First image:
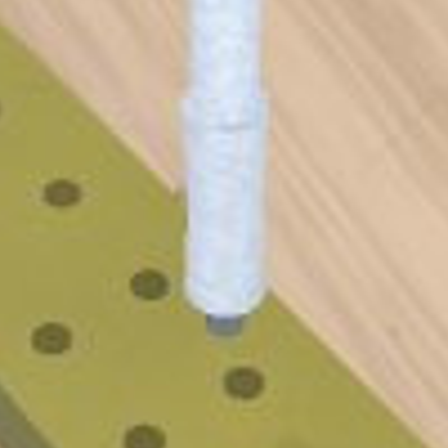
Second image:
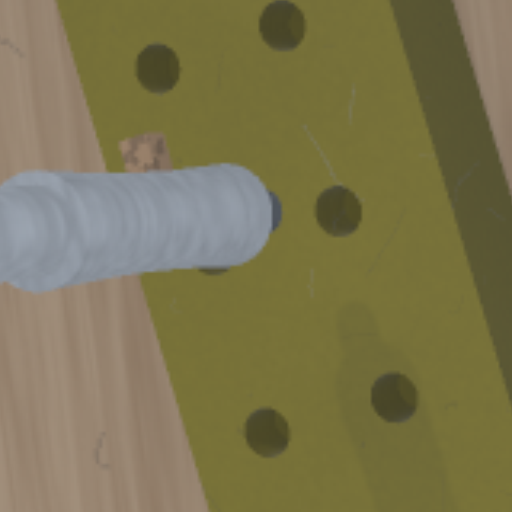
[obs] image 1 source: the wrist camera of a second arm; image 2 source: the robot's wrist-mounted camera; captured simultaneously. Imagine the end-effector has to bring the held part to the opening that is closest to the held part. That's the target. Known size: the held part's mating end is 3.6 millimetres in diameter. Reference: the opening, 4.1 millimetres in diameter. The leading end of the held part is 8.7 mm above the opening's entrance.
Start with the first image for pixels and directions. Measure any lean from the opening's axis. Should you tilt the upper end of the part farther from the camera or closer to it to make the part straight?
closer

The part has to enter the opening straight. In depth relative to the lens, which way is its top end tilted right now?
Away from the lens

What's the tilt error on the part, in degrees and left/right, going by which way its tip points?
2° right

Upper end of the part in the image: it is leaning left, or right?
left

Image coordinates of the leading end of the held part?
(225, 324)

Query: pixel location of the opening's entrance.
(243, 383)

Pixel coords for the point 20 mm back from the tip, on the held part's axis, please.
(225, 165)

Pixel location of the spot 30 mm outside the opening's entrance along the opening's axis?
(257, 168)

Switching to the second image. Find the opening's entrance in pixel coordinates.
(338, 211)

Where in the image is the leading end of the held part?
(261, 212)

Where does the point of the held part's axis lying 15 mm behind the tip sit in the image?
(148, 221)

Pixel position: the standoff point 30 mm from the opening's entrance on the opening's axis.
(119, 266)

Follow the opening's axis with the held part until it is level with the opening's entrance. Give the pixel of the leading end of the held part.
(317, 199)

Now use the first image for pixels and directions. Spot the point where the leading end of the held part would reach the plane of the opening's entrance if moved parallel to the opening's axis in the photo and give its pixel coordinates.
(222, 380)
